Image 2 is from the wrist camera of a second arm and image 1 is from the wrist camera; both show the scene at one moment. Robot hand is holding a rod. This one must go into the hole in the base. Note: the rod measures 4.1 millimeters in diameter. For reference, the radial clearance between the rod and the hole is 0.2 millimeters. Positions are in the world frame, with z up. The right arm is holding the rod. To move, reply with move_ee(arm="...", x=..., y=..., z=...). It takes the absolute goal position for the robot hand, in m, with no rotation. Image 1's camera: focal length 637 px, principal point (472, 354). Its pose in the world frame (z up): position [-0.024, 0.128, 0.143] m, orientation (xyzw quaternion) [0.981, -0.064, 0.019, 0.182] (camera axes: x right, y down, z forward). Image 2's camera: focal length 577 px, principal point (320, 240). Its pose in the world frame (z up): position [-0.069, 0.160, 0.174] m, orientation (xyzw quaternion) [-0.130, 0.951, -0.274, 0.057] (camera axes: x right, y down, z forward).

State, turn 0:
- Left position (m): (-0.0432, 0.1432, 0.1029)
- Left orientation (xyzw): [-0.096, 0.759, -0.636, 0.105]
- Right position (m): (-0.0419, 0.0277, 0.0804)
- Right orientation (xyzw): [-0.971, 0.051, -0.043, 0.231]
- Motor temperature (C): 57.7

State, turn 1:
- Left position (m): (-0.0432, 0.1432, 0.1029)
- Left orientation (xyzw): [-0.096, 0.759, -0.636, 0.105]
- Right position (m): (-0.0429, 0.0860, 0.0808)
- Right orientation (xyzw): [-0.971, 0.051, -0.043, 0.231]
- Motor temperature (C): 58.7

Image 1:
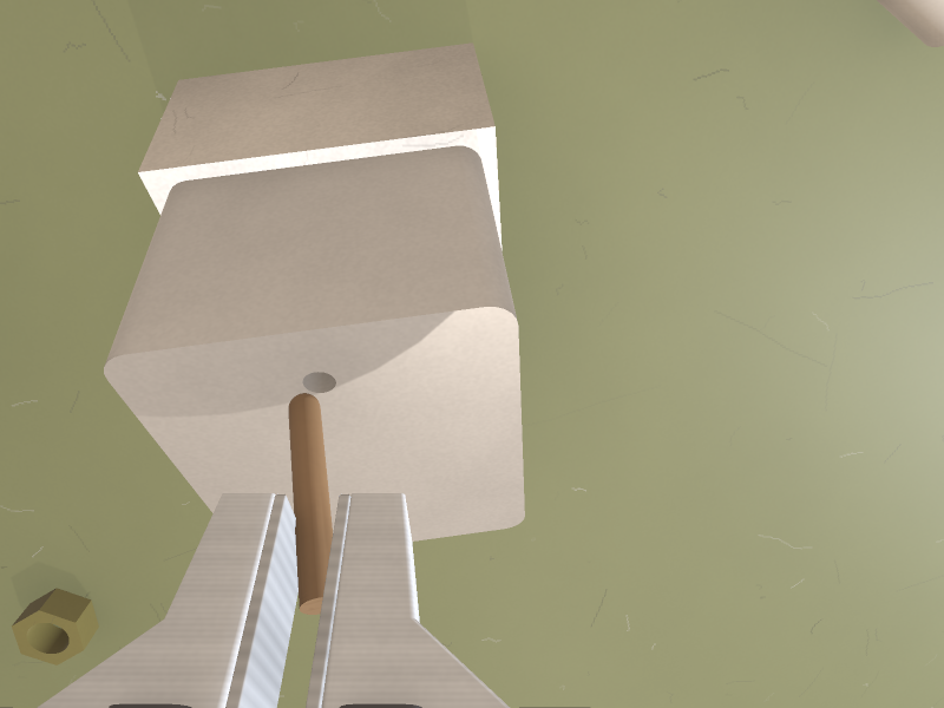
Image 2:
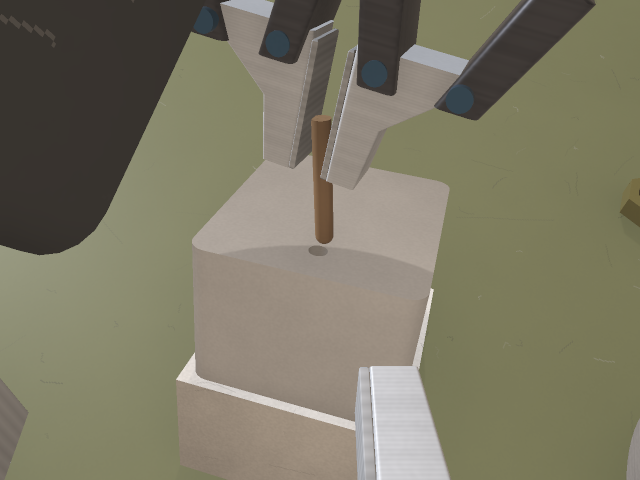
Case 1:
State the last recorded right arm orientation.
[-0.971, 0.051, -0.043, 0.231]
